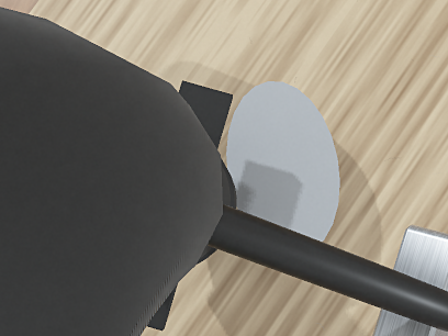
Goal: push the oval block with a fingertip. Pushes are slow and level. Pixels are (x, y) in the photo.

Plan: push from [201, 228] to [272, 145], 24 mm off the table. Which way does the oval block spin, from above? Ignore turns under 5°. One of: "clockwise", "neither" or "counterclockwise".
clockwise
